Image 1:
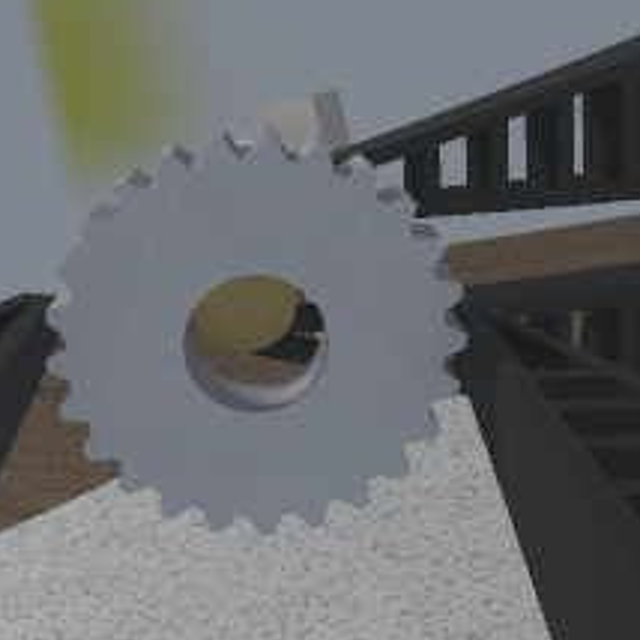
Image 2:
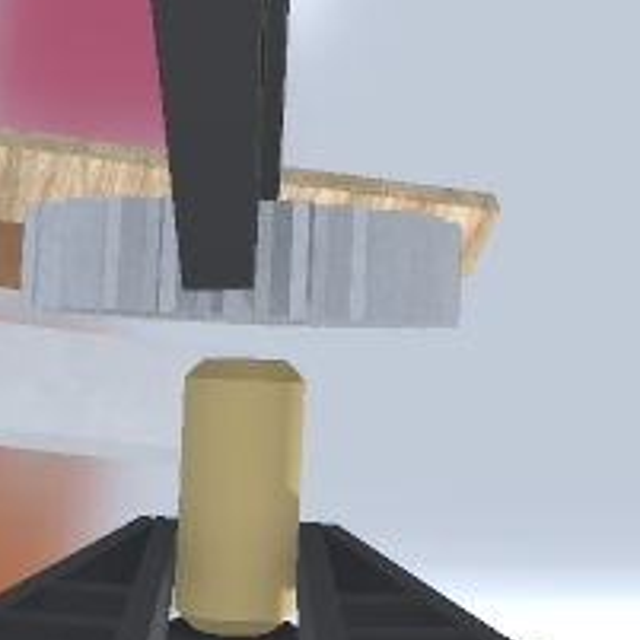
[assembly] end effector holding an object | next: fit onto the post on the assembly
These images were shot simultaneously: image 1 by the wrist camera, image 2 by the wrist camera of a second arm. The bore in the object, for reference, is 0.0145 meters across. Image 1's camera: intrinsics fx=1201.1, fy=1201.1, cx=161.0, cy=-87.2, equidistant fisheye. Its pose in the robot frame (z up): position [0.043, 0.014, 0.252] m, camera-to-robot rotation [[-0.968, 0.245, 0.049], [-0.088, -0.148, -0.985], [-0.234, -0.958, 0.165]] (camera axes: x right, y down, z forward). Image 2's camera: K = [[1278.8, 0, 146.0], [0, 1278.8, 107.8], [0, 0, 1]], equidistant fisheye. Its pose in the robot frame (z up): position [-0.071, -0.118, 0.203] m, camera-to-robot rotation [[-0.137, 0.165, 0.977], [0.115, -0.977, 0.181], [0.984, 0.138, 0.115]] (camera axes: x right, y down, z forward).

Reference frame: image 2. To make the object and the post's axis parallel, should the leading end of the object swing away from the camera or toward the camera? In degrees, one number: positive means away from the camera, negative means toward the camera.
1
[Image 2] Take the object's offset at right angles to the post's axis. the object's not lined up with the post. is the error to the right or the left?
to the left
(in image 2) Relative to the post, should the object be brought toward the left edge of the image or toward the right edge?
It should be brought toward the right edge.
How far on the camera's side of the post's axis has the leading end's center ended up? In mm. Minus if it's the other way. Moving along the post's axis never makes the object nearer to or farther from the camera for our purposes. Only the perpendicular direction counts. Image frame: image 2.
1.3
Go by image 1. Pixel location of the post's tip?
[244, 305]
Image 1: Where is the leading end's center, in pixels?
[256, 321]
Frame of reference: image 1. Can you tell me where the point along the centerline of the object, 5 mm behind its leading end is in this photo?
[256, 333]
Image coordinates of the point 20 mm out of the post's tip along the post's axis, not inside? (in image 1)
[243, 356]
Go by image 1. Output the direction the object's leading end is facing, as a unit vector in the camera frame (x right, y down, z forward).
[0.08, 0.09, 0.99]
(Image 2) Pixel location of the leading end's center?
[238, 320]
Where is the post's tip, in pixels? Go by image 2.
[245, 359]
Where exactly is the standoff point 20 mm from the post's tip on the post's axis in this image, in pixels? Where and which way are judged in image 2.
[253, 156]
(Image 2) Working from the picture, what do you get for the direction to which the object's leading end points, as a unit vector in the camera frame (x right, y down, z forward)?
[-0.05, 0.98, -0.18]
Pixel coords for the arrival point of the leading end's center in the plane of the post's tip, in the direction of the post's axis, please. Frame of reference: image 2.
[236, 359]
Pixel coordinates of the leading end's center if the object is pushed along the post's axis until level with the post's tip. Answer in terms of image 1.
[256, 312]
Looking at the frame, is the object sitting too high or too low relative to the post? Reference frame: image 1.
Too low
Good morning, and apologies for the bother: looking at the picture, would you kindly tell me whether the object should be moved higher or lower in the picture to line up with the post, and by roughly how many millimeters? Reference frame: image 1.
Higher, by 0.8 mm
